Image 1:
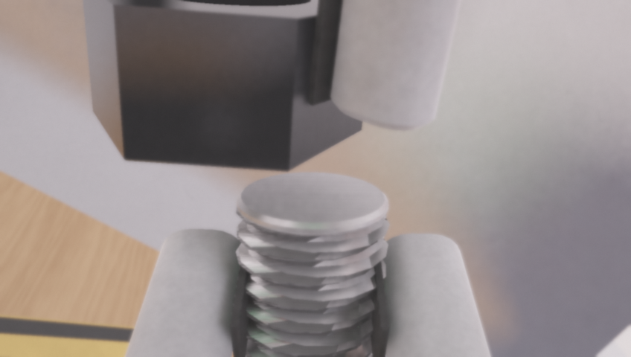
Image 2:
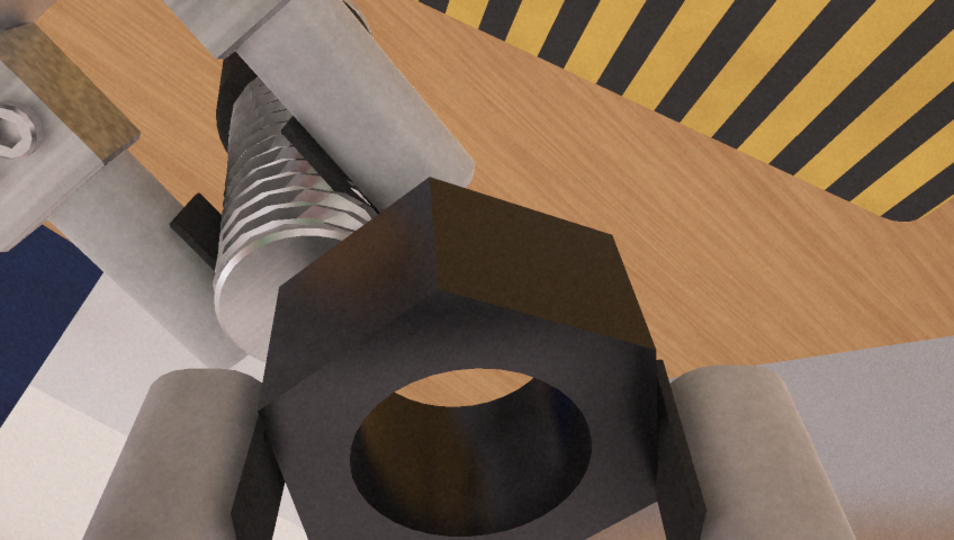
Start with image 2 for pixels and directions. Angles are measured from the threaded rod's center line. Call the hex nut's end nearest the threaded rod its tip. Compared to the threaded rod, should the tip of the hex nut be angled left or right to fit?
Left.

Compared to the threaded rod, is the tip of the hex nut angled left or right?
Right.

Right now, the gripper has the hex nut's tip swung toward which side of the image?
Right

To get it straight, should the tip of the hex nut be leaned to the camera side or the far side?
Lean it 2° to the camera side.

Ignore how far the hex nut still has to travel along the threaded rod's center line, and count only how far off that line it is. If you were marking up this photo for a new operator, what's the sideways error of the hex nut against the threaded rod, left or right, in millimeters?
Right, 15.0 mm

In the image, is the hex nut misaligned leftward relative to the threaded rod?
No
